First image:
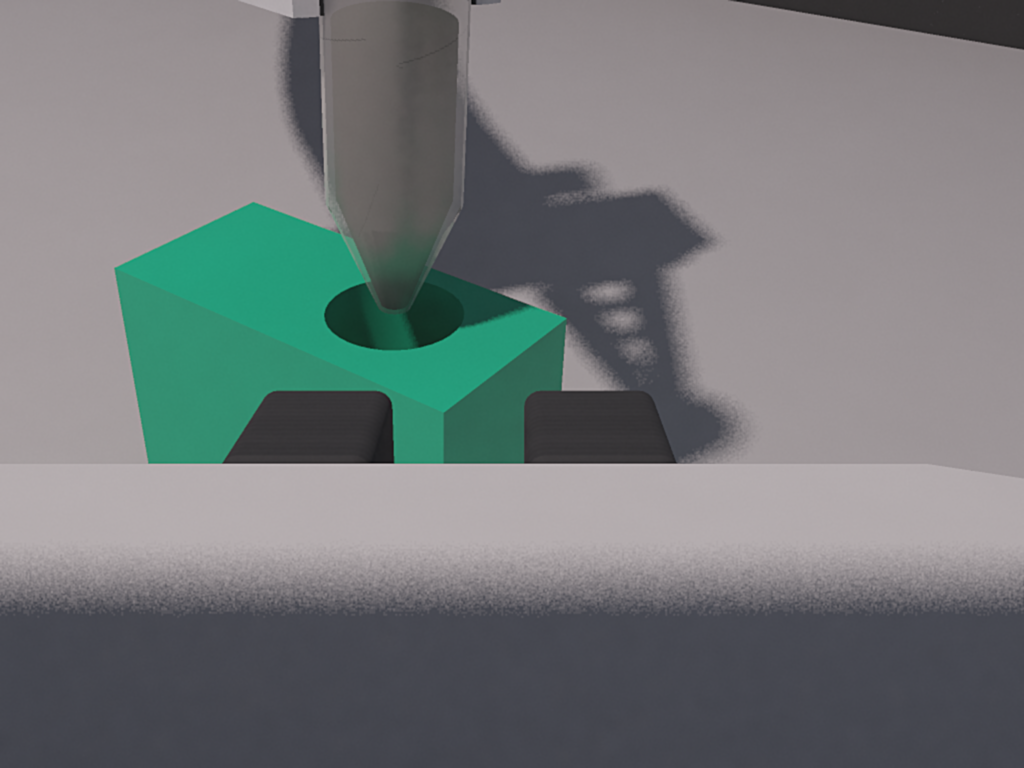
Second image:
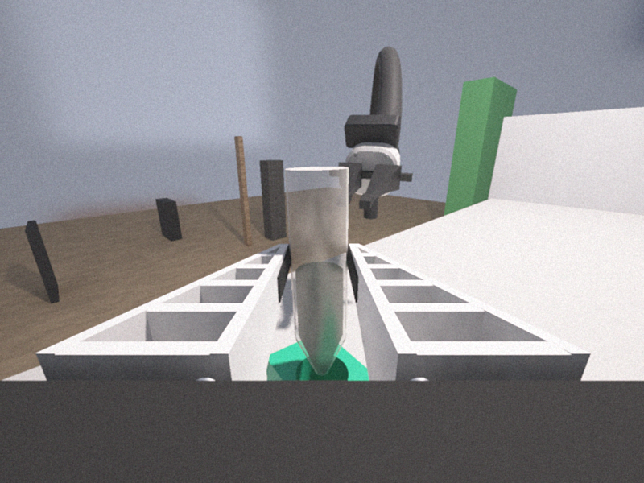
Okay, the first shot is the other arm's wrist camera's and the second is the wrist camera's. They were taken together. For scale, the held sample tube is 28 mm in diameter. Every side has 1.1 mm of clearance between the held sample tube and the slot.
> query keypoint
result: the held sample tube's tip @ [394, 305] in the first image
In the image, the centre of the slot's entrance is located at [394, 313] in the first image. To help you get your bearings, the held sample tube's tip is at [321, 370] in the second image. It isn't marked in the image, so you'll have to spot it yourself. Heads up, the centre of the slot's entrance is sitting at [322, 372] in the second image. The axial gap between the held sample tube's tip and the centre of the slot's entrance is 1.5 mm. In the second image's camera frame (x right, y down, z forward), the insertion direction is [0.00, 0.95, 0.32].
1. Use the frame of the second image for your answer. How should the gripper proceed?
It's lined up and straight, so guide it straight in.
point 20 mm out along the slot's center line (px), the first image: [392, 229]
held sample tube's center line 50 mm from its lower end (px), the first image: [395, 81]
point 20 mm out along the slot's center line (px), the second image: [322, 343]
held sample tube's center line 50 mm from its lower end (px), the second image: [319, 291]
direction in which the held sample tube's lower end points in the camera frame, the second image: [0.02, 0.95, 0.30]
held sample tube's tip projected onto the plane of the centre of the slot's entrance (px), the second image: [321, 373]
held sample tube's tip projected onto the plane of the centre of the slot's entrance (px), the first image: [394, 311]
